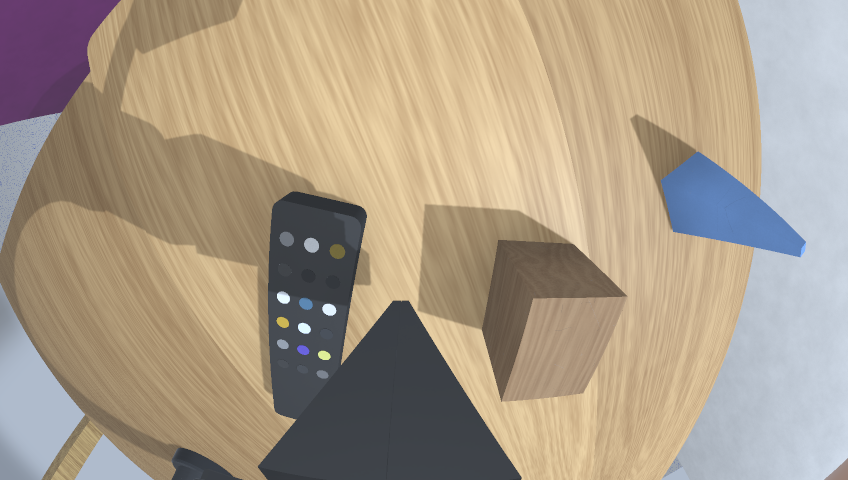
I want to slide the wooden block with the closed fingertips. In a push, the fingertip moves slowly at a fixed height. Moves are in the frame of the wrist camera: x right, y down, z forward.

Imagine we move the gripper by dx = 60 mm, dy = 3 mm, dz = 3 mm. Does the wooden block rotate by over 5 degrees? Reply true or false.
false
